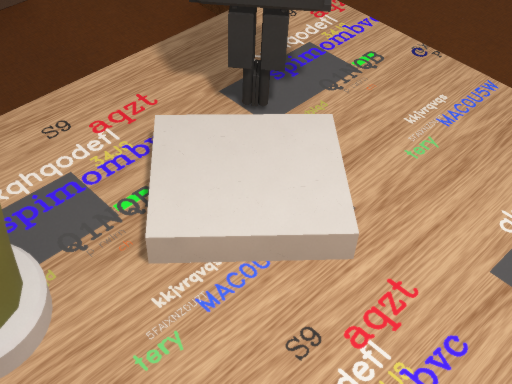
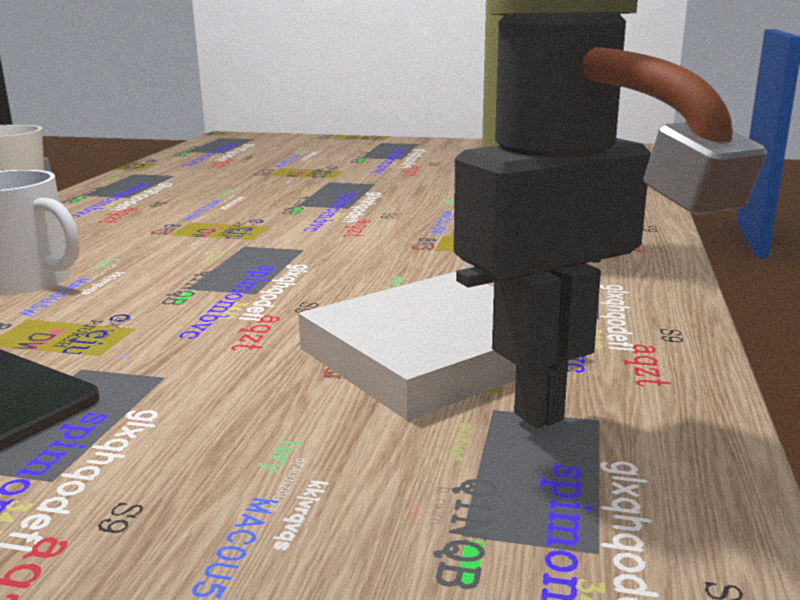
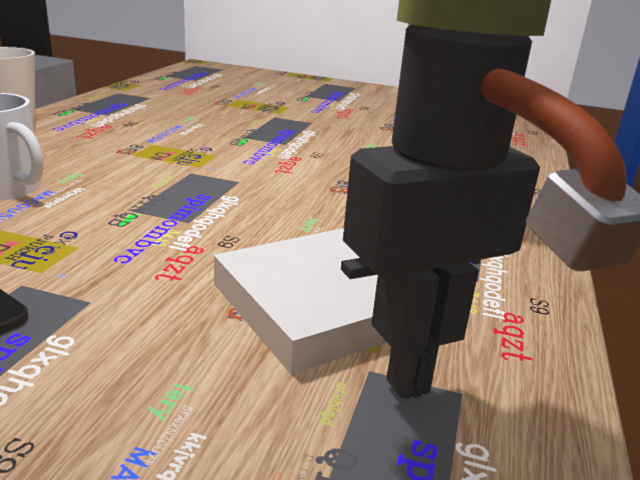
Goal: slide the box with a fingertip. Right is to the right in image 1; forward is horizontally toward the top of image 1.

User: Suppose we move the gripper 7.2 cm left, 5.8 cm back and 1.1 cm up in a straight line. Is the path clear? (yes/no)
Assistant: no
